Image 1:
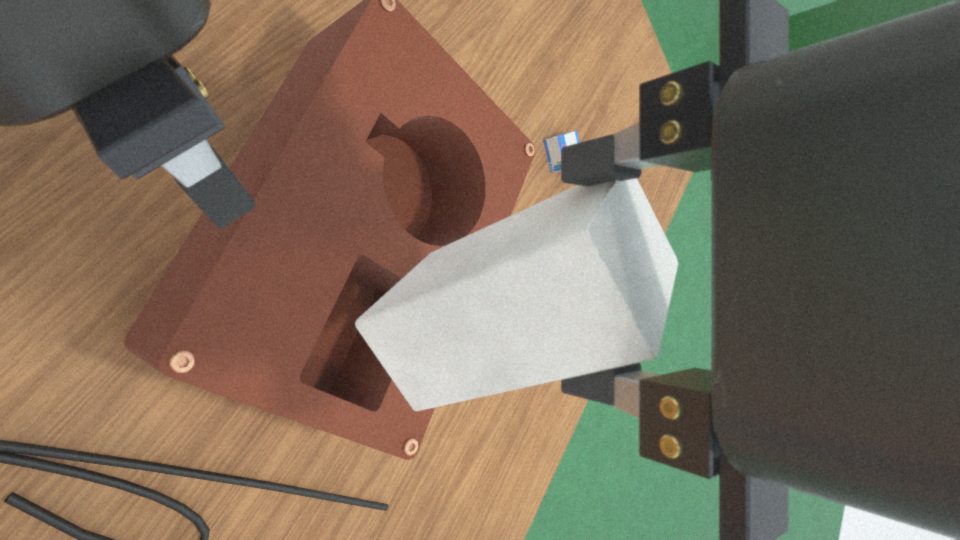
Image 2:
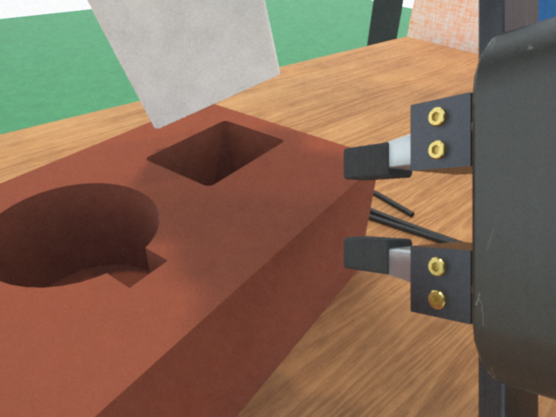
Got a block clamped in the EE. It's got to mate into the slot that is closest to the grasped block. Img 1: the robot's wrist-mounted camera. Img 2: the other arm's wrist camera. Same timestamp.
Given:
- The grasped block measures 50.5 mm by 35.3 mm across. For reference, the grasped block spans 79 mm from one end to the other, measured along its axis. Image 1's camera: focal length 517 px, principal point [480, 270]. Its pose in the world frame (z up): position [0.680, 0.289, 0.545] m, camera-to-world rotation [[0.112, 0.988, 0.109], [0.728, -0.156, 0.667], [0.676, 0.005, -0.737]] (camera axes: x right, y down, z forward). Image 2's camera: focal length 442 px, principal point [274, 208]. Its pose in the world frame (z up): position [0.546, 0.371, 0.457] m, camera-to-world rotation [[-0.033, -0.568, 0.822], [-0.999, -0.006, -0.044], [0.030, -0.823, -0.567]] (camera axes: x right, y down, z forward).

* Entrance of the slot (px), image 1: [368, 334]
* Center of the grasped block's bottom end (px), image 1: [425, 324]
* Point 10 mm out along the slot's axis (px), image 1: [382, 336]
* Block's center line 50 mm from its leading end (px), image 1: [546, 282]
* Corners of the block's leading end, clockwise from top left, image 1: [352, 323], [432, 250], [480, 326], [415, 413]
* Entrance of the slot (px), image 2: [218, 149]
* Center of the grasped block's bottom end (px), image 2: [204, 78]
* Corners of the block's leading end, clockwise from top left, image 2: [134, 82], [246, 34], [281, 73], [155, 130]
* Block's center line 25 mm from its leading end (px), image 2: [182, 17]
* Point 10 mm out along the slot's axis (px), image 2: [217, 128]
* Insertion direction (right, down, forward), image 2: [-0.03, 0.82, 0.57]
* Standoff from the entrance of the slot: 33.4 mm
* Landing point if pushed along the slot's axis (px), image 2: [209, 155]
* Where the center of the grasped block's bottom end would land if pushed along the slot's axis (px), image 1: [374, 317]

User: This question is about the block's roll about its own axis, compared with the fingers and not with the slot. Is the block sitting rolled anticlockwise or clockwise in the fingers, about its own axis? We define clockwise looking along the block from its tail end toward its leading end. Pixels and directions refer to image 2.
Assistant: Anticlockwise

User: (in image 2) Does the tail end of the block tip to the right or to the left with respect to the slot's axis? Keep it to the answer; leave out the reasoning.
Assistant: Left

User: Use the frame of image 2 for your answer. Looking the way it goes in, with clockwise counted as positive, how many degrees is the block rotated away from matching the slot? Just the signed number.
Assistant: +31

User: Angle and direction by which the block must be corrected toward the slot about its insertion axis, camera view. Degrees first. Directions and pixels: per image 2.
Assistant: 31° counterclockwise

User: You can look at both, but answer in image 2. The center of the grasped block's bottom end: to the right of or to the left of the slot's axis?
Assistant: Left

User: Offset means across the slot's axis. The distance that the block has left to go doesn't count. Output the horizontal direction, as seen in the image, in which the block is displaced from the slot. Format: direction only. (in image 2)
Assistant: left

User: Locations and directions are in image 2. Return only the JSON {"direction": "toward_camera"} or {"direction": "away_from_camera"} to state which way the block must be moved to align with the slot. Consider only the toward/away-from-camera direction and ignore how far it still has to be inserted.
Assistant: {"direction": "away_from_camera"}

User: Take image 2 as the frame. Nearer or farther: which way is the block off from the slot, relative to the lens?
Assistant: Nearer

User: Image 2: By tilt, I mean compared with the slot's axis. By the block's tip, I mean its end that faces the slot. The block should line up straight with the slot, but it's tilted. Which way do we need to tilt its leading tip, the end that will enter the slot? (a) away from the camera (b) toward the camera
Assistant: b

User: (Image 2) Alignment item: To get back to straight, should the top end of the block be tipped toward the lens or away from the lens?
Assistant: The top end should be tipped 15° away from the lens.

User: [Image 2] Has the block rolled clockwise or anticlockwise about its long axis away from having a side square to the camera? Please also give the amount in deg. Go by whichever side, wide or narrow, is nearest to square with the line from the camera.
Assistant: Anticlockwise, 7°
